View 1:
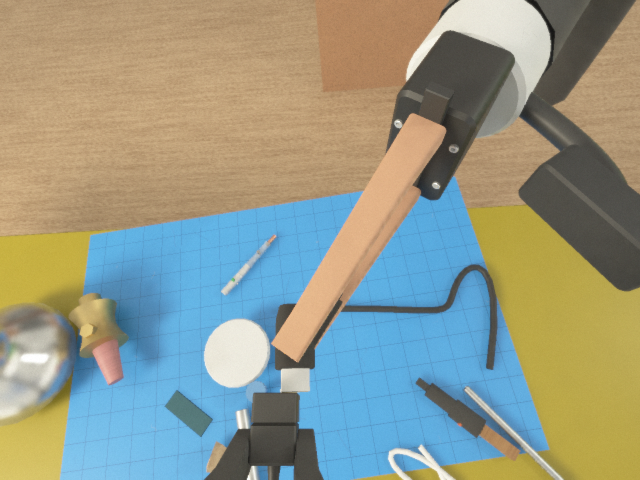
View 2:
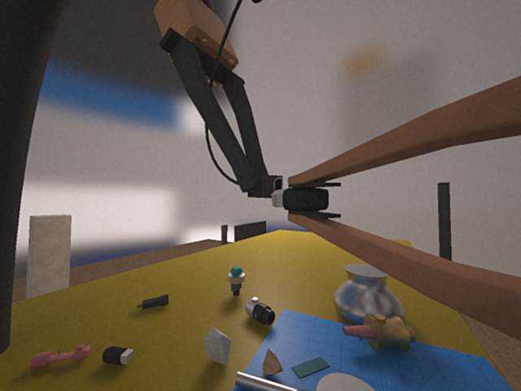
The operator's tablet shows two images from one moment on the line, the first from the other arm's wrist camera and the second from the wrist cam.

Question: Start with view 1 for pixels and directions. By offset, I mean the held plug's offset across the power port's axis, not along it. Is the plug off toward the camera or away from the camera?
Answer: away from the camera

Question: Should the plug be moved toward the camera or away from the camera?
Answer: toward the camera
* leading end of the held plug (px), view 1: (294, 392)
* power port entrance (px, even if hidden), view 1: (277, 393)
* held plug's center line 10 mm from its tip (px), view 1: (294, 367)
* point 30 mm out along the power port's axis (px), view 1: (281, 319)
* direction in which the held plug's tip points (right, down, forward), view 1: [0.03, 0.91, -0.41]
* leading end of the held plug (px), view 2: (275, 198)
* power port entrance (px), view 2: (278, 186)
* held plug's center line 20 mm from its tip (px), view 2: (301, 199)
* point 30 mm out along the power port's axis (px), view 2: (317, 187)
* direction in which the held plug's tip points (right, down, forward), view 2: [-0.85, 0.00, 0.53]
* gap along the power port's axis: 1 mm
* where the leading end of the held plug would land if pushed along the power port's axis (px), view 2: (274, 198)
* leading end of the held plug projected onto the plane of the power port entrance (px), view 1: (294, 394)
